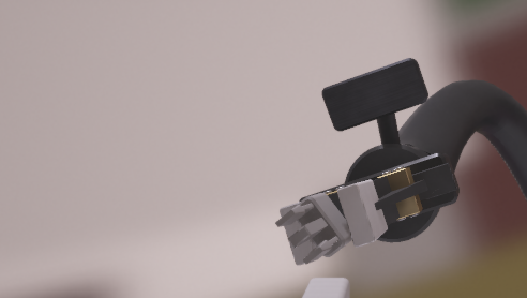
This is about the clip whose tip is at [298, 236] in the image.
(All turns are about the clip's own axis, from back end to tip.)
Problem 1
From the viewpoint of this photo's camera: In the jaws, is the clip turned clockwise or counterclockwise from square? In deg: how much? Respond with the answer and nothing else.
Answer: Counterclockwise, 20.1°

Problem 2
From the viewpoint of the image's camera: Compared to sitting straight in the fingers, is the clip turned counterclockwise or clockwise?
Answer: Counterclockwise

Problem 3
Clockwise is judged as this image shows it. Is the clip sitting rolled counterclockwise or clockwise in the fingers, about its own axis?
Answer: Counterclockwise
